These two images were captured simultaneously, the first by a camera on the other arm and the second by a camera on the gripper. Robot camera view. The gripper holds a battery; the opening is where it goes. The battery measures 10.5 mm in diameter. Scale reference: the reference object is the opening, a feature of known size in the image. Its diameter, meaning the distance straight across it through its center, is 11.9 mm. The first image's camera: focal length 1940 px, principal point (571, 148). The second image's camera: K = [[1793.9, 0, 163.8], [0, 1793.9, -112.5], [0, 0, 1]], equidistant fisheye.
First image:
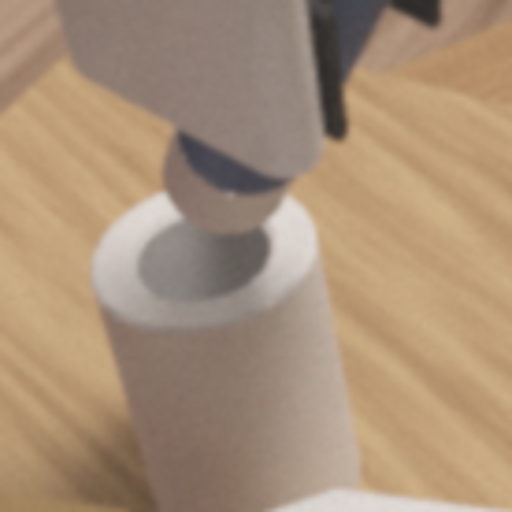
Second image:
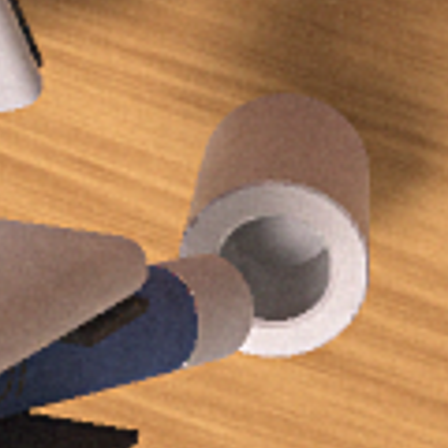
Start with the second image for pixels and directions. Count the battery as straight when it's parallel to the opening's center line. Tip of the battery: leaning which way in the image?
Right

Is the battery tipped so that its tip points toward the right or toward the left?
Its tip points toward the right.

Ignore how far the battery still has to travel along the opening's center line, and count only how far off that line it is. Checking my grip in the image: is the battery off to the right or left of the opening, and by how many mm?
Left, 5.6 mm

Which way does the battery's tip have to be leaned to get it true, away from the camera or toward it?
Toward
